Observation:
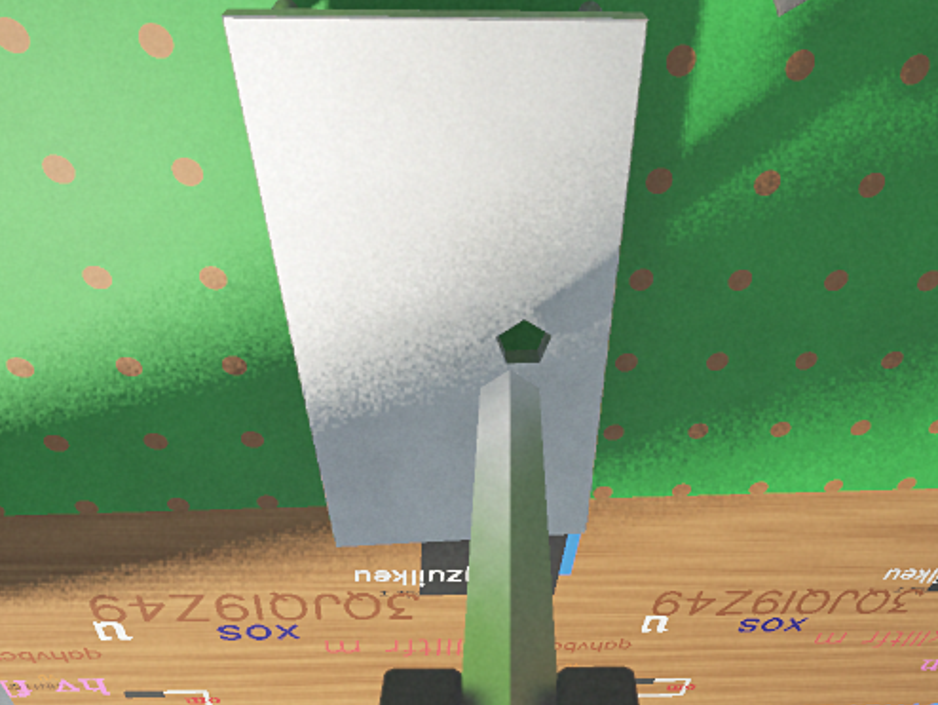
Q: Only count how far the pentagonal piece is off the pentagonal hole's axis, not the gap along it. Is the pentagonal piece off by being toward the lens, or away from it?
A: Toward the lens, 2.0 mm.

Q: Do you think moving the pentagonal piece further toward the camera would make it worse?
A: Yes

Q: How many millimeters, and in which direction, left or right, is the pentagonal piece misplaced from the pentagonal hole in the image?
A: 4.6 mm, left

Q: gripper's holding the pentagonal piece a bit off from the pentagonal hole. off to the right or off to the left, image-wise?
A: to the left

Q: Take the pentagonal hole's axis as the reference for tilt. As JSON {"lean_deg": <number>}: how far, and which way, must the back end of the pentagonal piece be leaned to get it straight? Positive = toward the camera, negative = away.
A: {"lean_deg": -7.9}

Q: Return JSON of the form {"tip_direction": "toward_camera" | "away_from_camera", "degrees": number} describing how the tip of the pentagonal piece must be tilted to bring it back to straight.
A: {"tip_direction": "toward_camera", "degrees": 7.9}

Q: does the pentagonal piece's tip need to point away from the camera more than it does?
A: no

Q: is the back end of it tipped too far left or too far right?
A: left

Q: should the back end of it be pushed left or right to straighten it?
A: right

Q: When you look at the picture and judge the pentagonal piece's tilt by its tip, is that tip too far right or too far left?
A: The tip is too far right.
